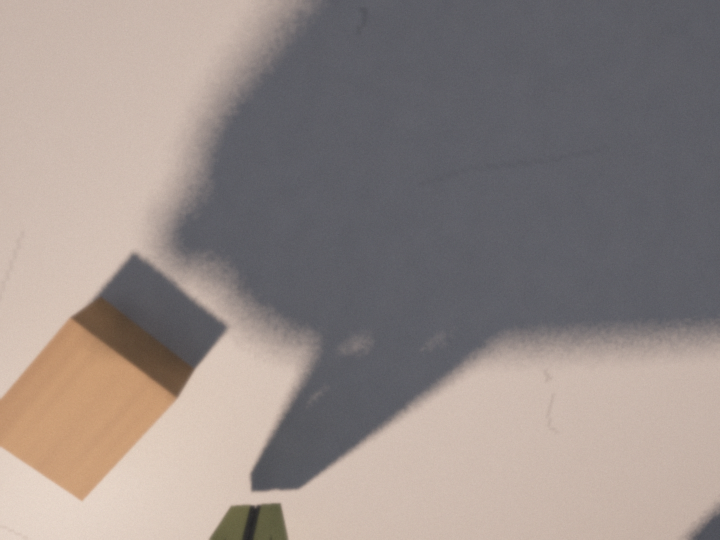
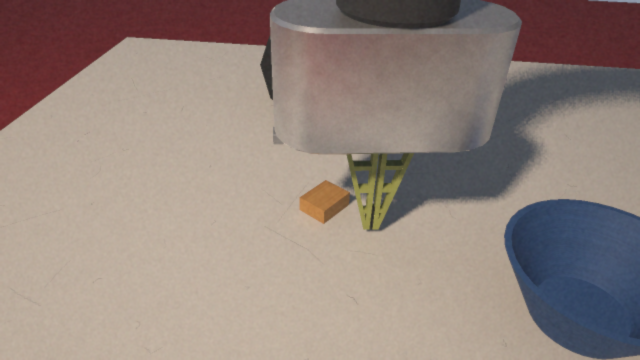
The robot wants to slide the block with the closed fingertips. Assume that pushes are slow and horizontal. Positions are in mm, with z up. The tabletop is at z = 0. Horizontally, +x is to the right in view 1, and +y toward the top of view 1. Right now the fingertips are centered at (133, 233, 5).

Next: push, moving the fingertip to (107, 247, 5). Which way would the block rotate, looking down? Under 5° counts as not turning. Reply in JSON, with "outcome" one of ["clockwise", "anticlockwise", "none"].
{"outcome": "clockwise"}
